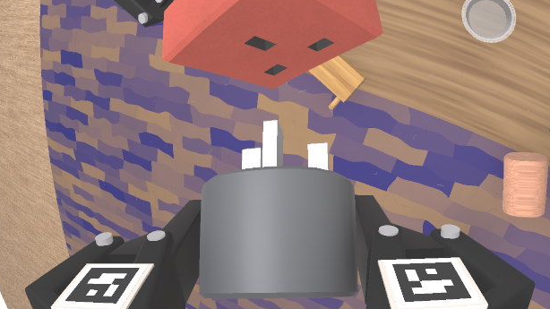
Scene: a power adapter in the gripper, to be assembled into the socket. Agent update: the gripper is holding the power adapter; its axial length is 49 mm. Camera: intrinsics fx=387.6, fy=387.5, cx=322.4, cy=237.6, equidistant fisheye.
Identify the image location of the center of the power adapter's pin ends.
[279, 135]

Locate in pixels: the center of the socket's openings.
[277, 50]

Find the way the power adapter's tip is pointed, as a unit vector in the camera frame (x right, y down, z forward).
[-0.02, -0.99, 0.16]

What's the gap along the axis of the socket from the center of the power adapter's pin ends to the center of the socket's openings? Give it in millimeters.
30.8 mm

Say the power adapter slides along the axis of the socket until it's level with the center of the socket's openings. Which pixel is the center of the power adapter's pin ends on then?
[270, 50]

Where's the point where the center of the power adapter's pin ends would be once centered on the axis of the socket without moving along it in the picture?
[286, 134]

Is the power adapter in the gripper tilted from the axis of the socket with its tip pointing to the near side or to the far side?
far side

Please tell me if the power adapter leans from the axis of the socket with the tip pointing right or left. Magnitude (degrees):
6° right

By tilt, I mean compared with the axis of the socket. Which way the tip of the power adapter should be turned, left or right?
It should be turned to the left.

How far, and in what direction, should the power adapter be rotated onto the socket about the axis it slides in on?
35 degrees counterclockwise

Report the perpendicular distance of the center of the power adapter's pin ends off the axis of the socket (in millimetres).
2.3
